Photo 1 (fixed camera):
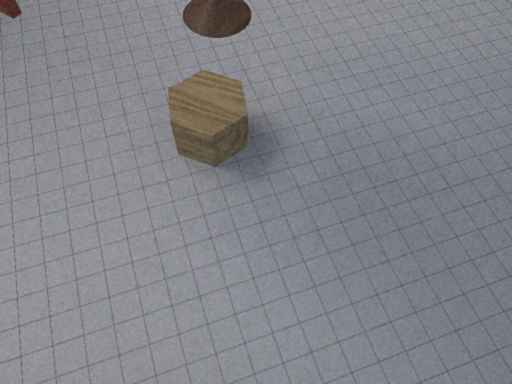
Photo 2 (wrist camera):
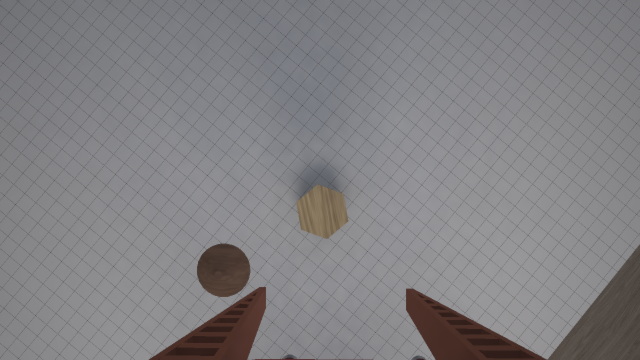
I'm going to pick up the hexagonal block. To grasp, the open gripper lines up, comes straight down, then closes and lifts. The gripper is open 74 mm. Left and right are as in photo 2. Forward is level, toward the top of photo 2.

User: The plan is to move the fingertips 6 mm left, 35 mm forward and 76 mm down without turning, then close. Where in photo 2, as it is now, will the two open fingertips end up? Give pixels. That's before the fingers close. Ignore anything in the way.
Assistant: [276, 214] and [368, 215]

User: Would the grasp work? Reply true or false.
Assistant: true

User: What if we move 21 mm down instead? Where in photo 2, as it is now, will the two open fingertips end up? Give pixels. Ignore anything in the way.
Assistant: [272, 283] and [395, 284]

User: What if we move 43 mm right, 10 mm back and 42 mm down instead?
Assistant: [340, 286] and [448, 287]
